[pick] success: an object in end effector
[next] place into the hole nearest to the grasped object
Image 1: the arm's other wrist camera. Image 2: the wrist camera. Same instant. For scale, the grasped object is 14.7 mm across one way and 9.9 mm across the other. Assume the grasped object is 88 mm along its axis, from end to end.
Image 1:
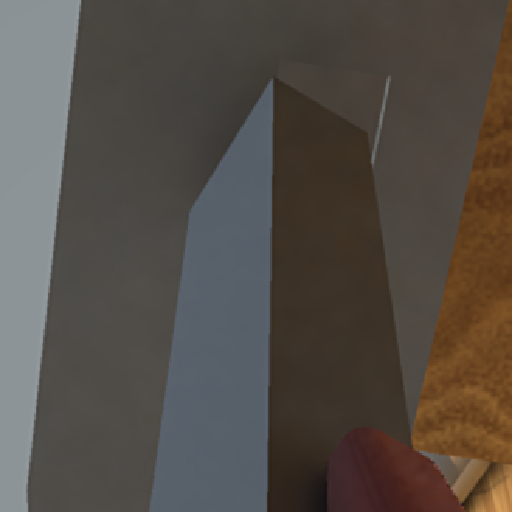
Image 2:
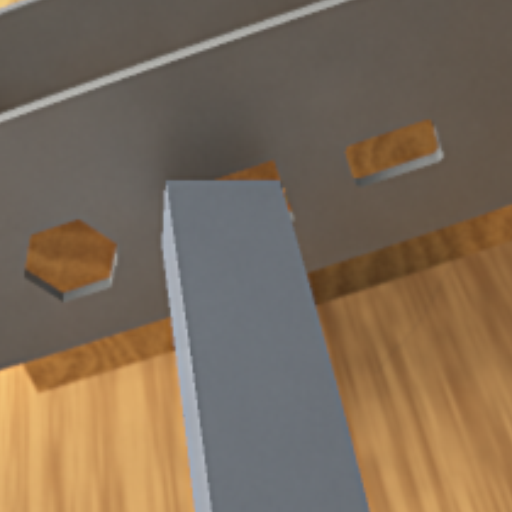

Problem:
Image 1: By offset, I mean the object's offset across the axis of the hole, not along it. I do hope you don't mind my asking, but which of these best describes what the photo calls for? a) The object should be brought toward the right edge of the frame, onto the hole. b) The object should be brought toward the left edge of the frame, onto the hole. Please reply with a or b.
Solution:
a

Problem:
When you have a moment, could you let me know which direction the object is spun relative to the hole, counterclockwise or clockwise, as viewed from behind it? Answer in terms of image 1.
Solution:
Clockwise

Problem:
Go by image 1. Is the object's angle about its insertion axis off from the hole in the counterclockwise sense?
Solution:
No.

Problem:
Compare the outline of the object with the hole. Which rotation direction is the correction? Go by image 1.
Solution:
Counterclockwise
